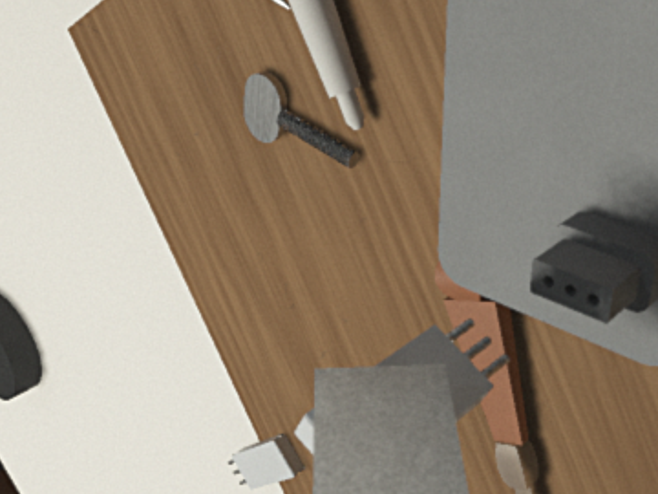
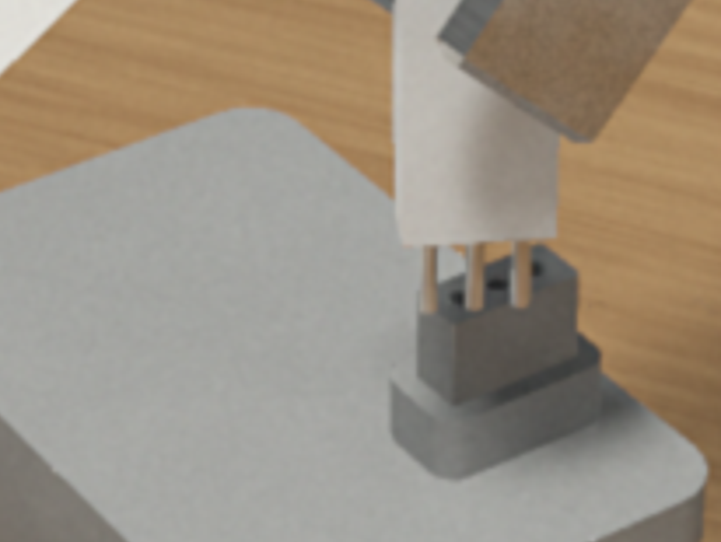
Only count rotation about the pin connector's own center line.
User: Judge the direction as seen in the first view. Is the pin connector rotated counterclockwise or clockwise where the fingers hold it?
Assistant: clockwise

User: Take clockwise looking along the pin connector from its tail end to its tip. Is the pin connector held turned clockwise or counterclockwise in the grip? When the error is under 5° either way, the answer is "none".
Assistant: clockwise

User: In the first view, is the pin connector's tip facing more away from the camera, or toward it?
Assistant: away
